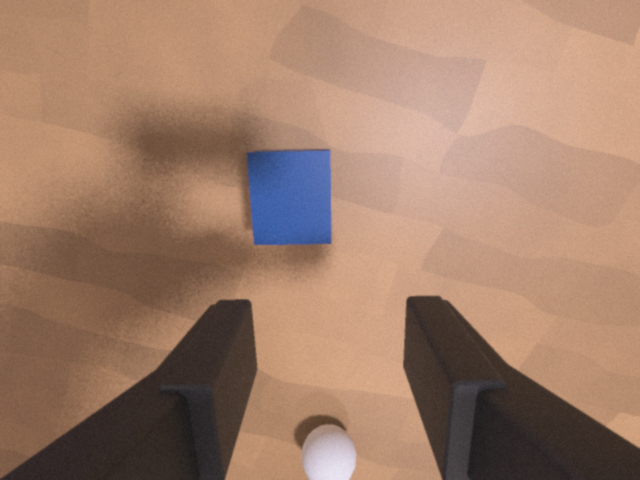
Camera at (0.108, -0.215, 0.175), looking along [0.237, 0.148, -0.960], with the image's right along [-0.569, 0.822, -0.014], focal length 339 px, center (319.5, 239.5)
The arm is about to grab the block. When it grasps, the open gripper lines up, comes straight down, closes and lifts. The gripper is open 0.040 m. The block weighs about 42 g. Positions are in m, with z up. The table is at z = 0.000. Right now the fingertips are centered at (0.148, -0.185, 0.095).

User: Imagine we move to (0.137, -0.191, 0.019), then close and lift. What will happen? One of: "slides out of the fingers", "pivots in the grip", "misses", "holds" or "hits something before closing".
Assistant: hits something before closing
